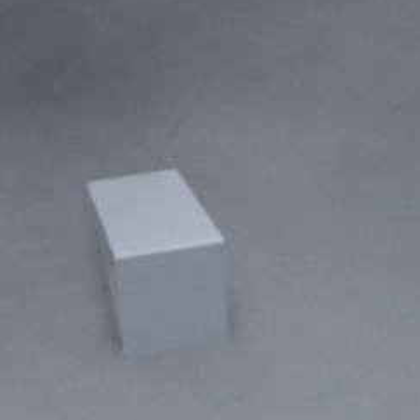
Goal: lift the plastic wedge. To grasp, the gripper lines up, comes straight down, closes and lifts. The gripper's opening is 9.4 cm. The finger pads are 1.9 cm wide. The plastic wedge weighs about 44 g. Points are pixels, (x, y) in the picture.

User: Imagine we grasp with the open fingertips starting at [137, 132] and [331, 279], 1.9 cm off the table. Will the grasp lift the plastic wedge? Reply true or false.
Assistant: false
